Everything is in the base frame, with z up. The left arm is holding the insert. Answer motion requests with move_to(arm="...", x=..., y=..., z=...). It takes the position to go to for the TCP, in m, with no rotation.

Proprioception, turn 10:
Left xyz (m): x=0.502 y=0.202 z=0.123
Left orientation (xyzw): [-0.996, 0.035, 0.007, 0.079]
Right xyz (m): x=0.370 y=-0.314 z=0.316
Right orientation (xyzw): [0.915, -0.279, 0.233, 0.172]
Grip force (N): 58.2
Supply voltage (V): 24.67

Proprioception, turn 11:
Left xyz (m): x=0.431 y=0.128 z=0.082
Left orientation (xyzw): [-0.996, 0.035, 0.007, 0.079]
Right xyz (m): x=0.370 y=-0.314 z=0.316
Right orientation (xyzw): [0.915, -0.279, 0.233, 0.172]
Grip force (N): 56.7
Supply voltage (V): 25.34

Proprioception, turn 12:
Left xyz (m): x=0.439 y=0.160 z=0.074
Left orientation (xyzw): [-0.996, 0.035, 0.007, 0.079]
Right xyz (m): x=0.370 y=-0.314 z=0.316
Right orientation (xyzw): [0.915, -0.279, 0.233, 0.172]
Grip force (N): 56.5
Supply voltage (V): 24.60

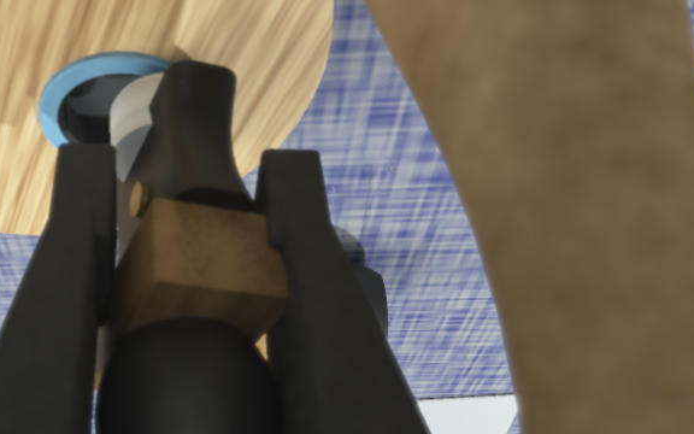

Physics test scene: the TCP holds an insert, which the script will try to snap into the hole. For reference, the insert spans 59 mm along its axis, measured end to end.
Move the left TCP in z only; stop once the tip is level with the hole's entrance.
move_to(arm="left", x=0.439, y=0.160, z=0.072)
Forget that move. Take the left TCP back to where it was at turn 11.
move_to(arm="left", x=0.431, y=0.128, z=0.082)
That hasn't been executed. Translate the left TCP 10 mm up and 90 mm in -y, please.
move_to(arm="left", x=0.439, y=0.070, z=0.084)
